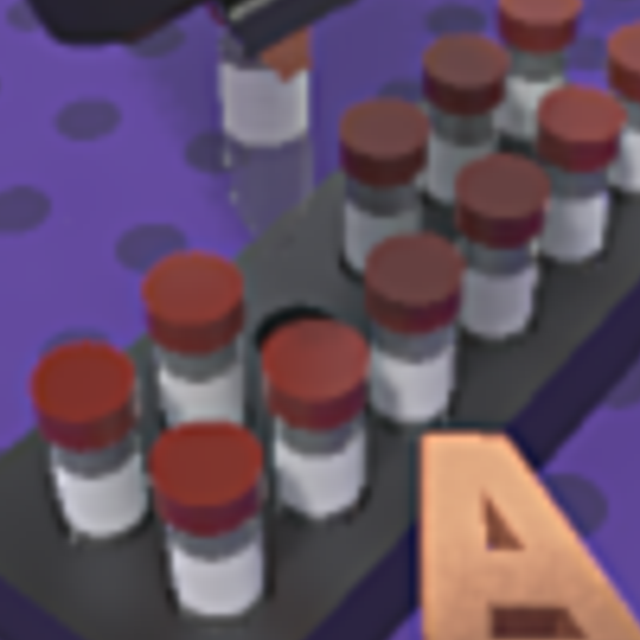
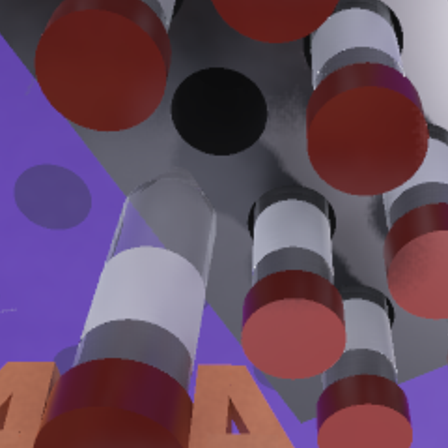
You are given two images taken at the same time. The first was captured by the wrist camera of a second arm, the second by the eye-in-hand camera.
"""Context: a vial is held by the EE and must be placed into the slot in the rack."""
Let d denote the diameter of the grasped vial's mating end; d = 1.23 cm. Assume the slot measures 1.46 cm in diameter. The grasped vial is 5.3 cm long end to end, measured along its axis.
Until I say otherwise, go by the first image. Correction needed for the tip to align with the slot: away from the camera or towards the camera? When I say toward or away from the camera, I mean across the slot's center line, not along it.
Towards
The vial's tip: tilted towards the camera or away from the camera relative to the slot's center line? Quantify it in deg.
Towards, 2 degrees
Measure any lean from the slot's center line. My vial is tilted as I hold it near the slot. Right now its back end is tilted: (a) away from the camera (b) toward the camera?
a
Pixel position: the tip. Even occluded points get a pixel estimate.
[275, 250]
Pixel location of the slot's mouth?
[298, 336]
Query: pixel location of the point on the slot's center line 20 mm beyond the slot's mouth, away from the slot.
[294, 248]
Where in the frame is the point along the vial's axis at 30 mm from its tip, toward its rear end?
[264, 97]
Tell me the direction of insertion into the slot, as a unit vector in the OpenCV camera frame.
[0.00, 0.68, 0.73]
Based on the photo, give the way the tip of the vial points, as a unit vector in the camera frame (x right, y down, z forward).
[0.02, 0.71, 0.71]
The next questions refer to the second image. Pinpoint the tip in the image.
[180, 176]
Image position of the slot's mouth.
[219, 112]
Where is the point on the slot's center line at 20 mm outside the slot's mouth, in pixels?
[211, 181]
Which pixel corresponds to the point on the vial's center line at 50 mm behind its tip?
[116, 438]
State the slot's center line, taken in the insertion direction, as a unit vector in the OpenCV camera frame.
[-0.03, -0.62, 0.78]
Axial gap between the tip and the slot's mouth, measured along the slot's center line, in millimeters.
16 mm
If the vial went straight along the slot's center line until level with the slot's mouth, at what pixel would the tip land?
[189, 122]
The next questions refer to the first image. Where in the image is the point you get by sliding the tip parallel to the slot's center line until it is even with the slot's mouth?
[278, 320]
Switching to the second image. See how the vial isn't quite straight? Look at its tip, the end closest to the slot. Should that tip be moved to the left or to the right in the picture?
Left
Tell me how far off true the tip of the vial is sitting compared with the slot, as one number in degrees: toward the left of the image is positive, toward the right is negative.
-2°
